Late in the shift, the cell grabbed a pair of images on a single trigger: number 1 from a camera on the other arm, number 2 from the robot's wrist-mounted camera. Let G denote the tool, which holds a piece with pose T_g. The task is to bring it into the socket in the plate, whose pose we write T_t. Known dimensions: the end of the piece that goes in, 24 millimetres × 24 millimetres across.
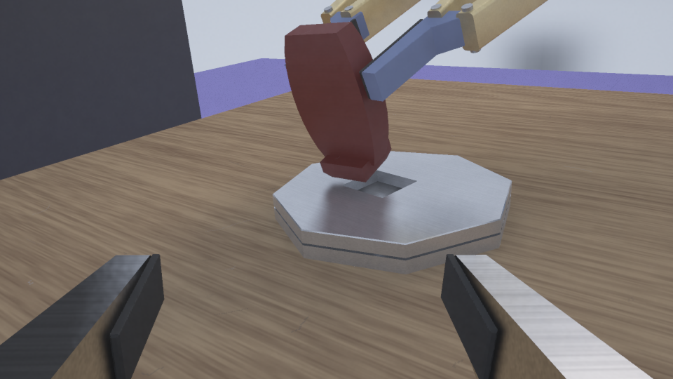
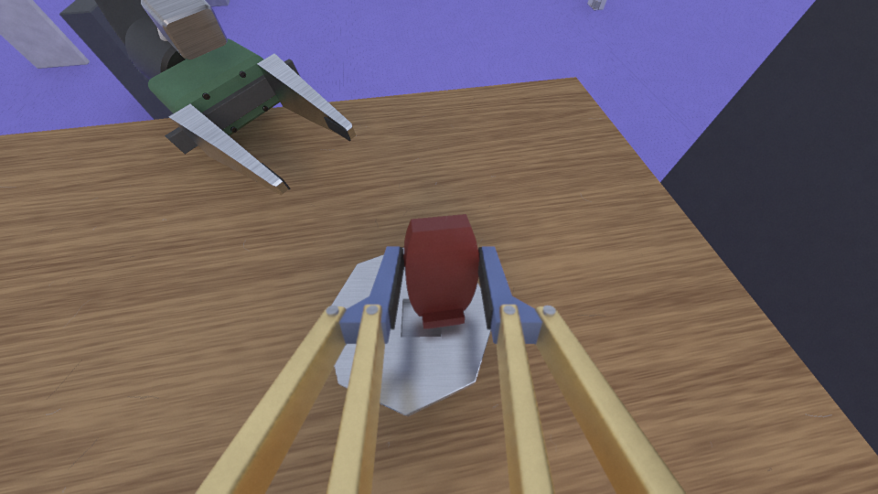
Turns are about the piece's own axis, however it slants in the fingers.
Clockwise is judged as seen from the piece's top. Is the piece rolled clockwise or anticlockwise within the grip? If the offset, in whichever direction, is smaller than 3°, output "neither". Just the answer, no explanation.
anticlockwise
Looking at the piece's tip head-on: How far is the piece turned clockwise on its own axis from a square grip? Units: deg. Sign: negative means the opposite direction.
9.0
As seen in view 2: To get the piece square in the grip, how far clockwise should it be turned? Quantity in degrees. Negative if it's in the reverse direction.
9.0
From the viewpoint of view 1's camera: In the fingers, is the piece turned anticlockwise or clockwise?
anticlockwise
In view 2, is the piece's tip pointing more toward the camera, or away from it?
away
